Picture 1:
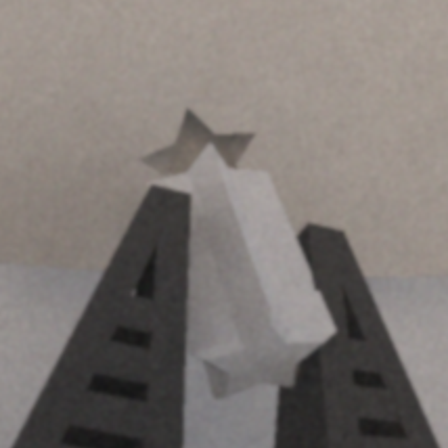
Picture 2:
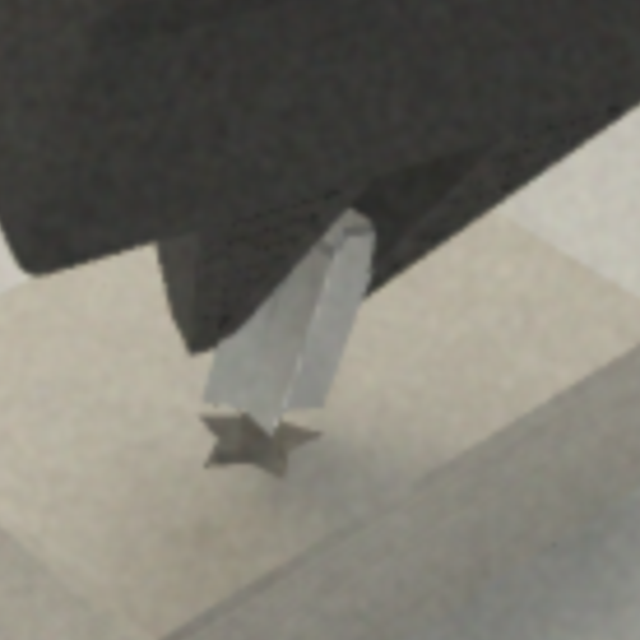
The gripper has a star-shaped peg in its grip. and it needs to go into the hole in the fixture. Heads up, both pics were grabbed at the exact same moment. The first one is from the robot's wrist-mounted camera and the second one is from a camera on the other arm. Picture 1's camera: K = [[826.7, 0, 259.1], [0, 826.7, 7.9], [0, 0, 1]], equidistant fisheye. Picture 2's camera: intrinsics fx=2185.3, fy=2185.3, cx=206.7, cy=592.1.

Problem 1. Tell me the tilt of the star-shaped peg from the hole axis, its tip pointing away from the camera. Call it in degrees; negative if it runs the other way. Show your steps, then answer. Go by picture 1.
Tip at x=205, y=188
20 mm back along its center line: x=244, y=305
If it were straight, that would be at x=222, y=282
The difference has a component of 28.3 px away from the camera
At about 7.23 px/mm, that's 28.3 / 7.23 = 3.9 mm
Its tail end leans asin(3.9 / 20) = 11° that way, so its tip points towards the camera
So: -11

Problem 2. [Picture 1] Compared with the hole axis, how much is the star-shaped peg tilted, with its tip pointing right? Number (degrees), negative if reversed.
-5

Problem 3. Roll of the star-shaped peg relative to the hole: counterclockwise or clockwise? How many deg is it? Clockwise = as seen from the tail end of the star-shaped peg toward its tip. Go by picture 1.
clockwise, 13 deg
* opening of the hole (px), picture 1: x=201, y=163
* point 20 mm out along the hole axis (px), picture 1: x=216, y=247
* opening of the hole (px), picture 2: x=255, y=437
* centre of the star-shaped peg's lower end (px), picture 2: x=256, y=394
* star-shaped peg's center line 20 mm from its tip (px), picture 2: x=299, y=266
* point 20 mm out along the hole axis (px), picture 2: x=260, y=306
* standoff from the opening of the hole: 6.8 mm
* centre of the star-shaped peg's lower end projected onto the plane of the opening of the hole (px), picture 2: x=255, y=437
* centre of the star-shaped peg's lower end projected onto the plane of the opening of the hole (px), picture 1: x=200, y=163

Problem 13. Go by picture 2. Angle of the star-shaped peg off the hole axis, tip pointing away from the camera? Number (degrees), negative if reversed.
1
